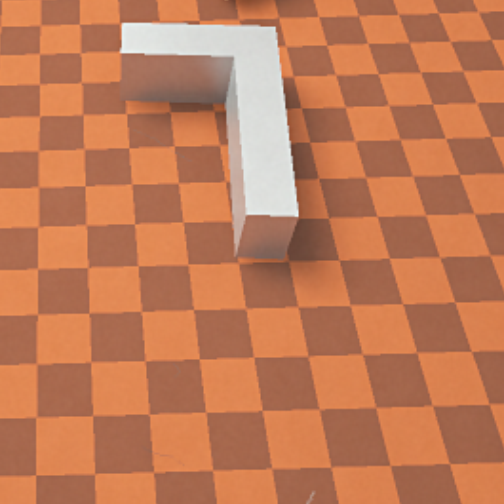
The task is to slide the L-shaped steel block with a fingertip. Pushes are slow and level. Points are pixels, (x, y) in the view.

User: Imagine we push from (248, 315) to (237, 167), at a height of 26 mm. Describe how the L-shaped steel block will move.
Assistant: It slides along with almost no turn.
